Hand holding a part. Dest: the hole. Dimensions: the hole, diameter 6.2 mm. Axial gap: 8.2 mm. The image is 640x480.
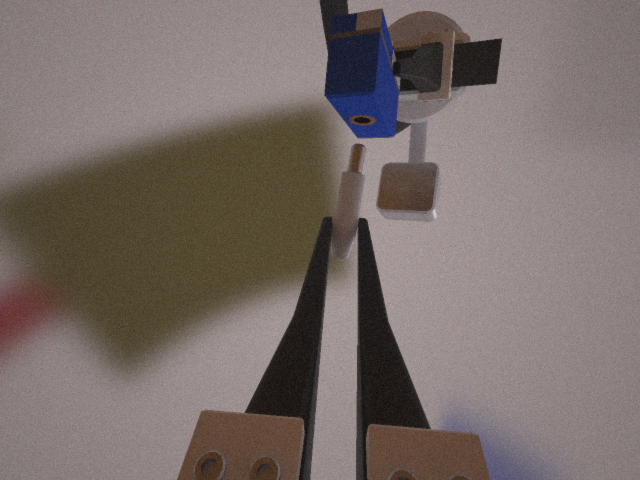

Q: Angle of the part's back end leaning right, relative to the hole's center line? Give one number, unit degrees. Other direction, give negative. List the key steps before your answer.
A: Tip at (359, 145)
30 mm back along its center line: (344, 226)
If it were straight, that would be at (351, 226)
The difference has a component of 6.9 px left
At about 2.74 px/mm, that's 6.9 / 2.74 = 2.5 mm
Its back end leans asin(2.5 / 30) = 5° that way, so its tip points right
So: -5
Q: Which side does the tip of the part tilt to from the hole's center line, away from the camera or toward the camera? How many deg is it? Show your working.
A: If it were straight, the part would be seen about 73° from end-on
It's seen about 73° from end-on
Its back end leans 73 - 73 = 0°
So: 0 degrees
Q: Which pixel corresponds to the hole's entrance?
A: (362, 120)
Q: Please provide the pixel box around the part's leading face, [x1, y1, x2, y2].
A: [354, 143, 364, 147]
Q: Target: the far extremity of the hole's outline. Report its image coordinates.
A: (361, 123)
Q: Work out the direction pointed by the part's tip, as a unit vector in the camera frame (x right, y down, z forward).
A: [0.17, -0.98, 0.00]
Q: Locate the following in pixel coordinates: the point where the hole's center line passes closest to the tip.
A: (360, 143)
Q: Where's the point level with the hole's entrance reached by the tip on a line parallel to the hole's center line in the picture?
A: (361, 122)
